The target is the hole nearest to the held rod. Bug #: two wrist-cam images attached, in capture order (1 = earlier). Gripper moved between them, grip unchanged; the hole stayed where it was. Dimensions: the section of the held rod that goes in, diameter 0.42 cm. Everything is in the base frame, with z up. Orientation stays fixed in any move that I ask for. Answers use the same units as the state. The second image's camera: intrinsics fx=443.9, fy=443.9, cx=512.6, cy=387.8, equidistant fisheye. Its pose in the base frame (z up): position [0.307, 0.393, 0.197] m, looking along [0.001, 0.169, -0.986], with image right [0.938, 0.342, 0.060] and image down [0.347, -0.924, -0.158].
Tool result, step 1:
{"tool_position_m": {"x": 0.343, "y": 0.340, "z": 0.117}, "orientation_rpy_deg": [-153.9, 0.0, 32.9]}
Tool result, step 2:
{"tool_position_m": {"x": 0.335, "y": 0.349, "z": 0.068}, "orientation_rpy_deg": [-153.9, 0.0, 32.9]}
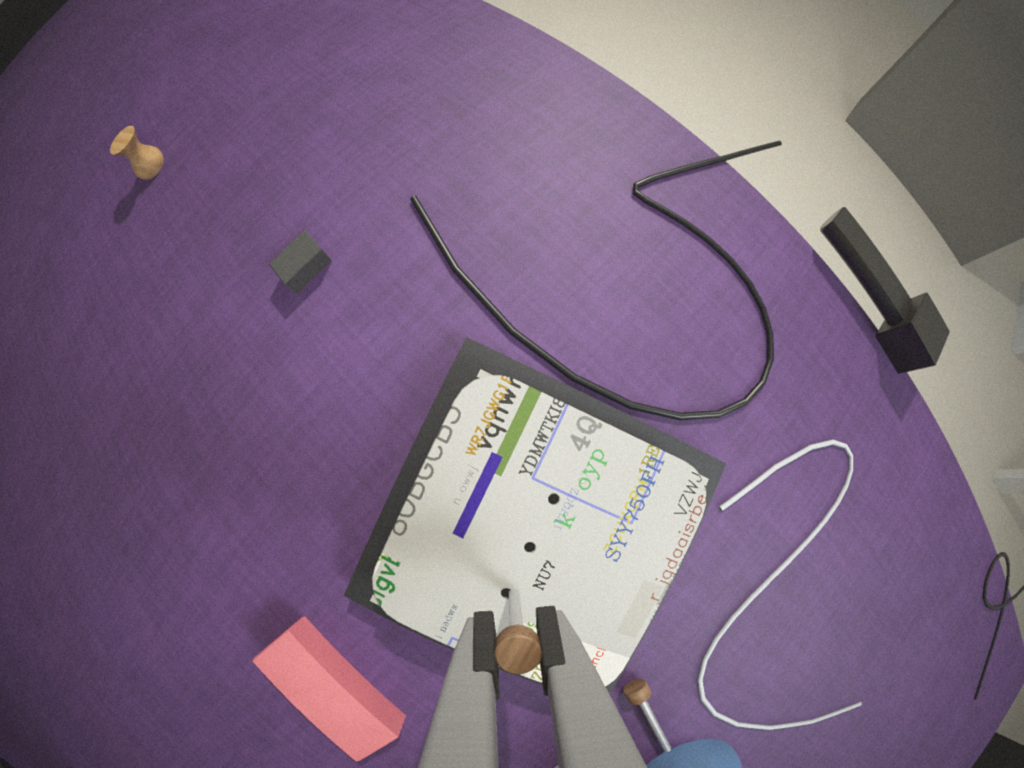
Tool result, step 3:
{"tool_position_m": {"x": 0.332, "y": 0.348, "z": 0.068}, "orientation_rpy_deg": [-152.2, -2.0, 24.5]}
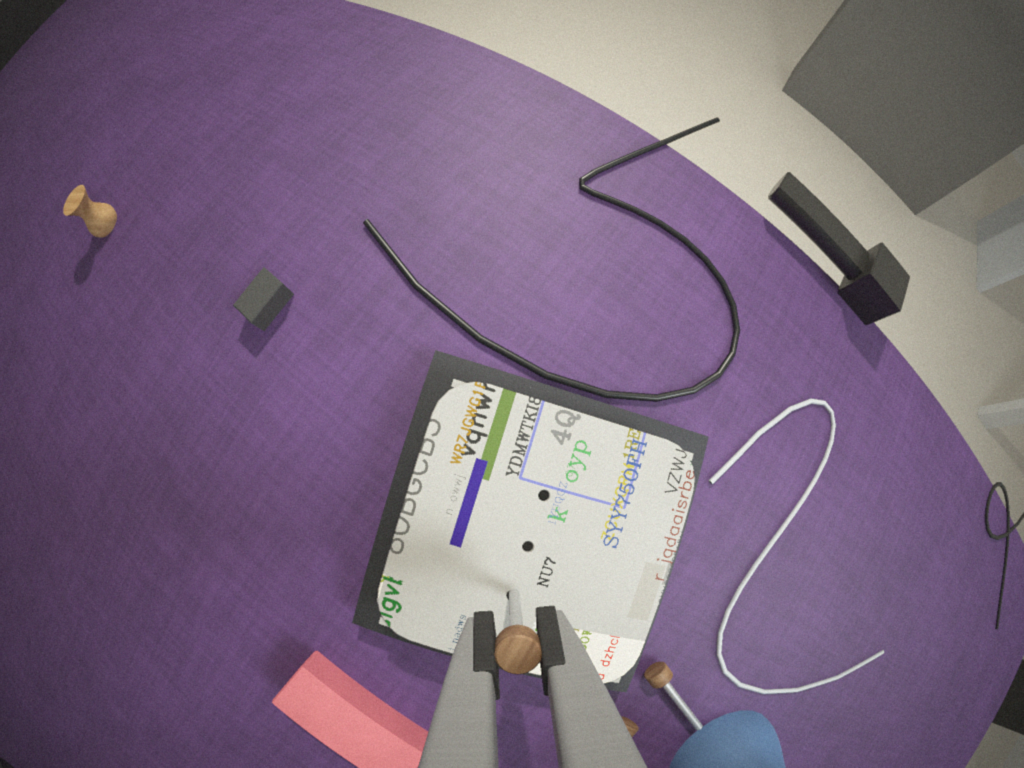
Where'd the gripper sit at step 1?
{"x": 0.343, "y": 0.340, "z": 0.117}
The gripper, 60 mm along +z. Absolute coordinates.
{"x": 0.332, "y": 0.348, "z": 0.128}
